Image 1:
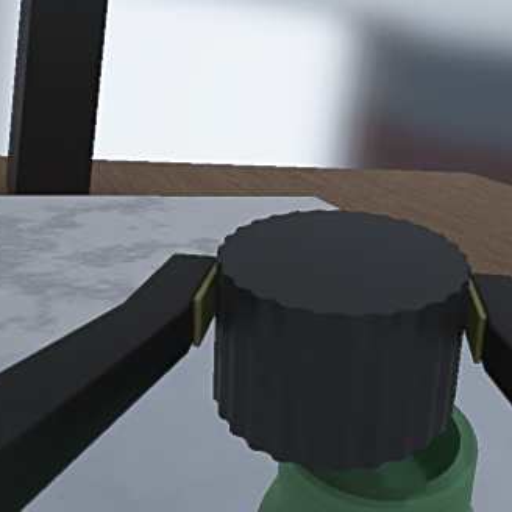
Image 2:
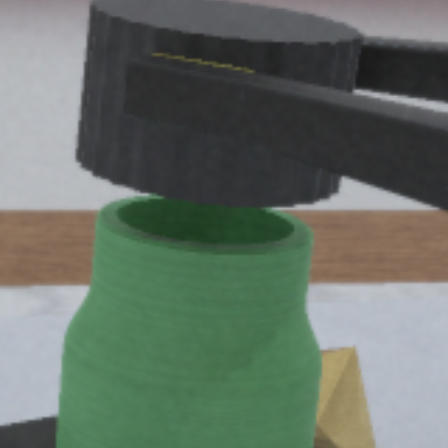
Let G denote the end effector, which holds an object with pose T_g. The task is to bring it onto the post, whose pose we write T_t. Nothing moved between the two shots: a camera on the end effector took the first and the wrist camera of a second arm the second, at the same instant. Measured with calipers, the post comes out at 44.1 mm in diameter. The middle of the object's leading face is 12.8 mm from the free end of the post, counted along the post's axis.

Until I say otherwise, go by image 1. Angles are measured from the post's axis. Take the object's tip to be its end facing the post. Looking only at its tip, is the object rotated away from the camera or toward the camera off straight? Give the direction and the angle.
Away from the camera, 2°

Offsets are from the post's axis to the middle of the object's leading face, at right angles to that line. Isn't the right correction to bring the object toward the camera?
No

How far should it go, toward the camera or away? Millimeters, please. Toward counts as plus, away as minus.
-4 mm
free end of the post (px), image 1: x=380, y=426
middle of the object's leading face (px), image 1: x=336, y=380
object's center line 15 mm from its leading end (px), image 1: x=341, y=316
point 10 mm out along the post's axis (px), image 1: x=384, y=386
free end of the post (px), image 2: x=205, y=220
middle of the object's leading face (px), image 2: x=207, y=169
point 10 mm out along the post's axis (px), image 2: x=209, y=171
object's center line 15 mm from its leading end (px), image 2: x=216, y=93
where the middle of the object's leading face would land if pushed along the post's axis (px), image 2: x=201, y=234
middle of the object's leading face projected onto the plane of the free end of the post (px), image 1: x=331, y=433
